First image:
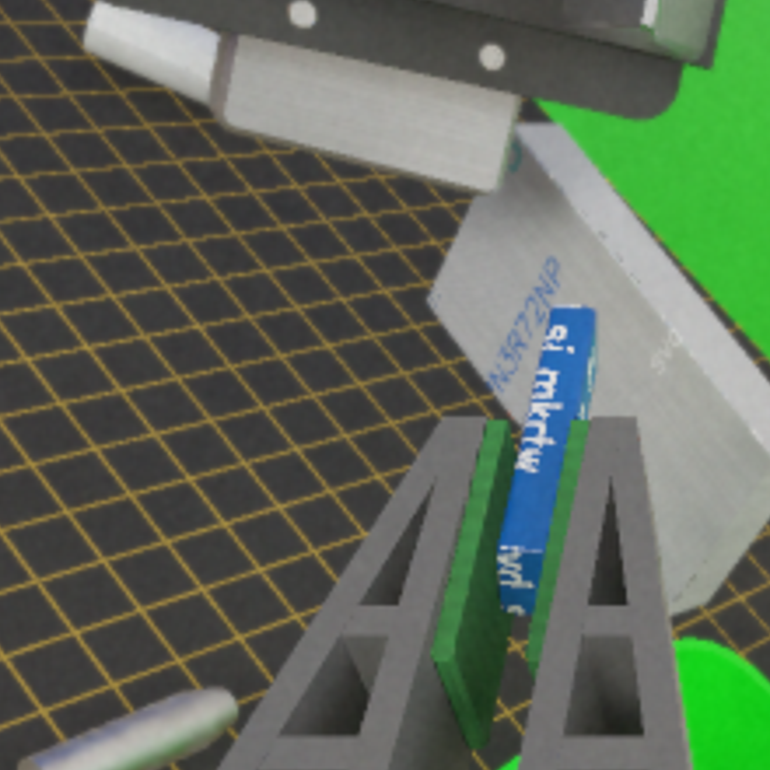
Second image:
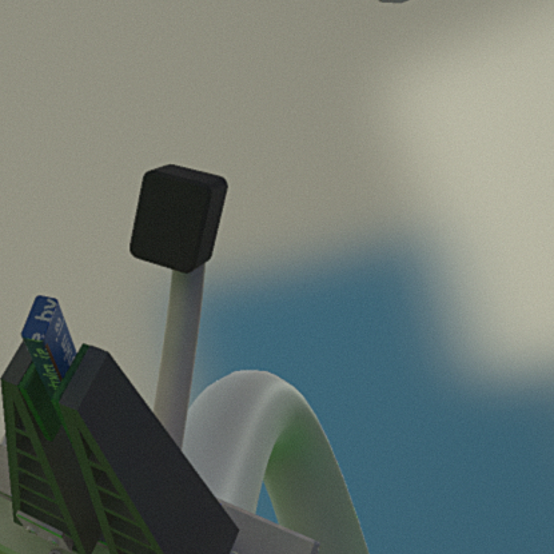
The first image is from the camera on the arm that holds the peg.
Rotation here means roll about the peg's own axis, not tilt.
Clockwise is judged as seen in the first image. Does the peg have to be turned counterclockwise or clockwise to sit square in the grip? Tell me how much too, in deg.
Counterclockwise, 9°
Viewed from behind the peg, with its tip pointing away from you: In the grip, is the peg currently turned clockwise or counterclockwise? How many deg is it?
Clockwise, 9°
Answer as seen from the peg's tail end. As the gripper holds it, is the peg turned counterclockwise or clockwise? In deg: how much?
Clockwise, 9°
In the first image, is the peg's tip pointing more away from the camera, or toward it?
Away
